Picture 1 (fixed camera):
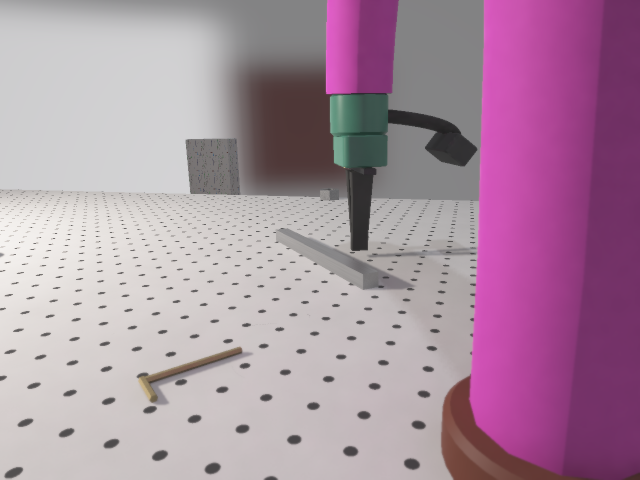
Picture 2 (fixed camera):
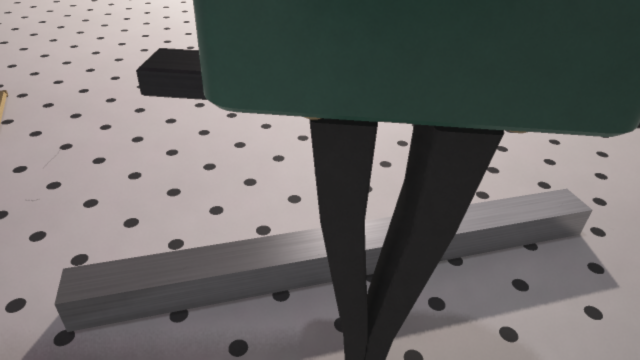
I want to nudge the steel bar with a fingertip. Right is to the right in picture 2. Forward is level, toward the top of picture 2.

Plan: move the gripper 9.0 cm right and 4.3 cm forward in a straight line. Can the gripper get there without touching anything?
Yes
